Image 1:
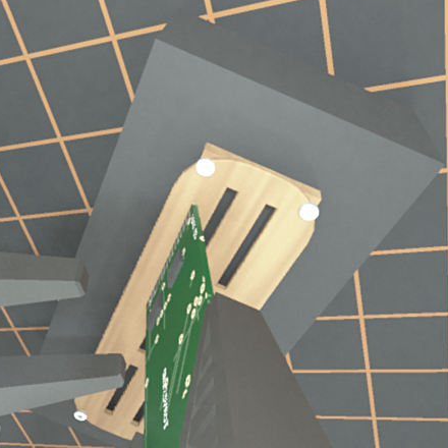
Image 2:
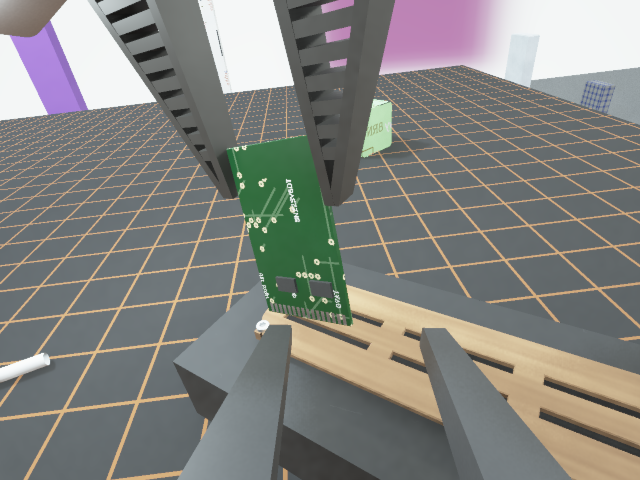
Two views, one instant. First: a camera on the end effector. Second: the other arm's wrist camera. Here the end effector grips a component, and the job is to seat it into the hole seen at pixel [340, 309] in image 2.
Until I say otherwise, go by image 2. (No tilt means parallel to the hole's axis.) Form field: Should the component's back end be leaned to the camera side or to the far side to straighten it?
The back end should be leaned 14° to the camera side.
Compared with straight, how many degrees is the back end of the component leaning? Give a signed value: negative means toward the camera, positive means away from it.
+14°
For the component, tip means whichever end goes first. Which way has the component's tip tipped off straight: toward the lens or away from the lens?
Toward the lens, by 14°.
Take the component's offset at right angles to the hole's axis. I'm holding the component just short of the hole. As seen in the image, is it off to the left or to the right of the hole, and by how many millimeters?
To the left, 12 mm
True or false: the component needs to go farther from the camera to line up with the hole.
True
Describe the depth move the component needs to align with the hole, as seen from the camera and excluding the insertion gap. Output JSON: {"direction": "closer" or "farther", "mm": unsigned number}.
{"direction": "farther", "mm": 17}
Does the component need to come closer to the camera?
No.
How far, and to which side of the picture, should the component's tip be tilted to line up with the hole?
4° to the left
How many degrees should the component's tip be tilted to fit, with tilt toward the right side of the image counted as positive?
-4°
